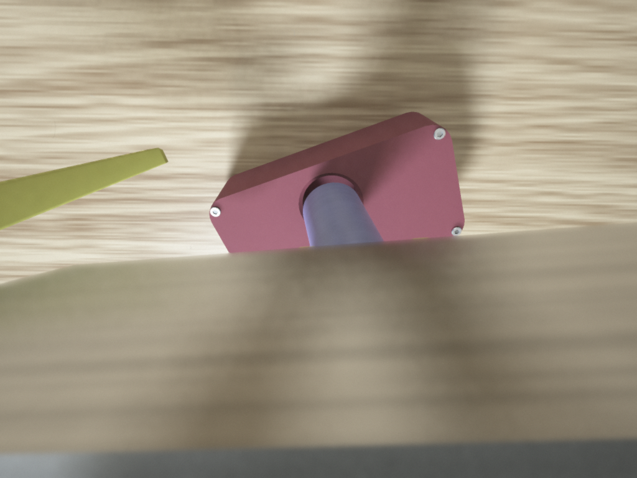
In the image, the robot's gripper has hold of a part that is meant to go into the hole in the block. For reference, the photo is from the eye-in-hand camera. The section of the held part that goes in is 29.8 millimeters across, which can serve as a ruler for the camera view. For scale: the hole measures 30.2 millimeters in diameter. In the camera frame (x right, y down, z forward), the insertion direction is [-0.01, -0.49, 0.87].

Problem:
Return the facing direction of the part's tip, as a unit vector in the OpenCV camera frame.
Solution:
[-0.15, -0.53, 0.83]
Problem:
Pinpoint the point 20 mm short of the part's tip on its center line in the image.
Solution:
(339, 230)
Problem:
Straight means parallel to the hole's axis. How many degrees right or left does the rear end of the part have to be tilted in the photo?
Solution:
7° left.
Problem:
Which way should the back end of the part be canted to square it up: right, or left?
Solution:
It should be canted left.
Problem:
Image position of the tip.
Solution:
(332, 209)
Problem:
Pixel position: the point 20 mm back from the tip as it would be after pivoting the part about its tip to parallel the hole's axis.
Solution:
(334, 228)
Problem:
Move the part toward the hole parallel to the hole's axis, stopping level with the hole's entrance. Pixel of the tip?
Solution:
(331, 204)
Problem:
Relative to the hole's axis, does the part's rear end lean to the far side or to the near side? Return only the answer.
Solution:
Far side
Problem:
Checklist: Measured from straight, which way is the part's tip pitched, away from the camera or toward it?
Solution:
The tip is pitched 4° toward the camera.
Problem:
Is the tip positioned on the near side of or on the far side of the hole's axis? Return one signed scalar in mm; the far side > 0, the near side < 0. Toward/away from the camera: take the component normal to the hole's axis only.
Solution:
0
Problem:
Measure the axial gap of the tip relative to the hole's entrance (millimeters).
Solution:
7
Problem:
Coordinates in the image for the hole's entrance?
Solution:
(331, 204)
